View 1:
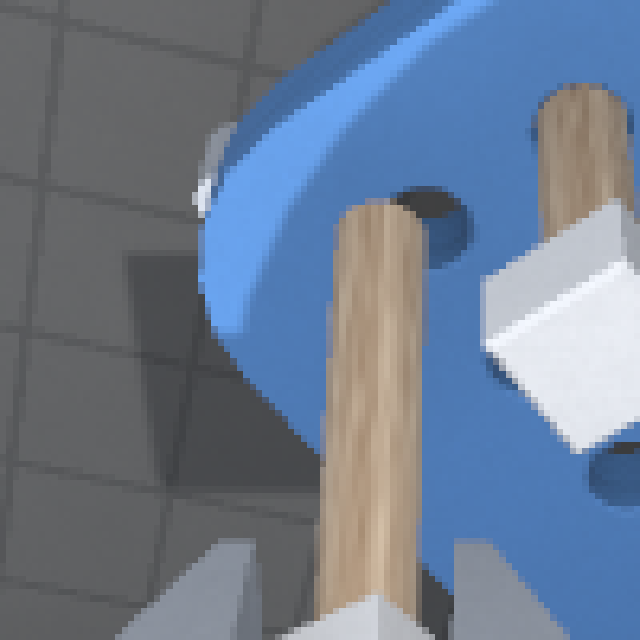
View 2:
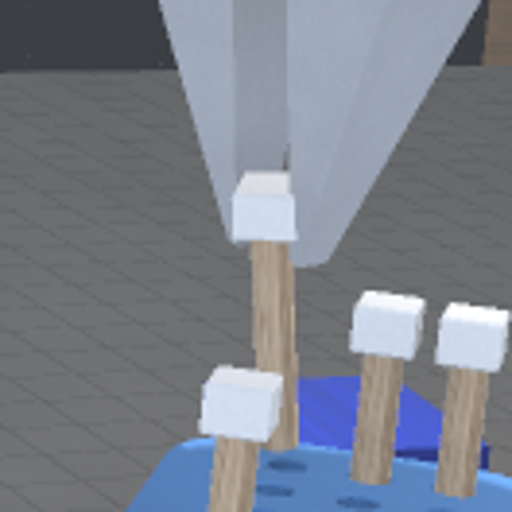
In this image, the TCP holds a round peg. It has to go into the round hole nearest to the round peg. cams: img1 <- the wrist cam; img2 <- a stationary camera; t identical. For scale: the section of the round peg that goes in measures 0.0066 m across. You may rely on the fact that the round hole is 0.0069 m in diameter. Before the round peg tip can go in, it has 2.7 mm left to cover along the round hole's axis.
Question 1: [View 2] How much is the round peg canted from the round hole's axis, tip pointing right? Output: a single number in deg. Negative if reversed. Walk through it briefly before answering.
Tip at (279, 442)
30 mm back along its center line: (272, 274)
If it were straight, that would be at (298, 266)
The difference has a component of 25.1 px left
At about 6.16 px/mm, that's 25.1 / 6.16 = 4.1 mm
Its tail end leans asin(4.1 / 30) = 8° that way, so its tip points right
=> 8
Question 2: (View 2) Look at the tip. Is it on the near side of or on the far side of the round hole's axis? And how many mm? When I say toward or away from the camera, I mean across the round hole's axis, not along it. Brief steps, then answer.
View 2: tip at (279, 442), round hole at (286, 464)
View 1: tip at (380, 236), round hole at (425, 231)
Let g be the gap along the axis, d the offset away from view 2's camera, and s the offset to the right in view 2
s ≈ -1.5 mm
In view 2 it looks 3.4 mm out along the axis: 0.96 g + 0.3 d = 3.4
In view 1 it looks 0.5 mm out along the axis: 0.5 g - 0.59 d - 0.63 s = 0.5
Solving: g = 2.6 mm, d = 3.0 mm
=> 3.0 mm to the far side
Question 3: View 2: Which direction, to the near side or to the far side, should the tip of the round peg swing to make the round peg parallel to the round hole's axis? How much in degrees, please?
9° to the near side
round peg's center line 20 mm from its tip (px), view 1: (372, 441)
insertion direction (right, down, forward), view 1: [-0.02, -0.68, 0.74]
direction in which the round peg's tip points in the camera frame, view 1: [-0.02, -0.81, 0.58]
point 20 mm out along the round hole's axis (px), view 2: (299, 347)
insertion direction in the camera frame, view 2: [-0.11, 0.98, 0.18]
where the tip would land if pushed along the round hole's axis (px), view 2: (277, 458)
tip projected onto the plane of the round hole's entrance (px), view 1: (382, 218)
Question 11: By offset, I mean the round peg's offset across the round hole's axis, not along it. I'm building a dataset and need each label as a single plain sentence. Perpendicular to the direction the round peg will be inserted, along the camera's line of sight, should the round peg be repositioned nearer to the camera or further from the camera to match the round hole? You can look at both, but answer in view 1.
It should be repositioned further from the camera.
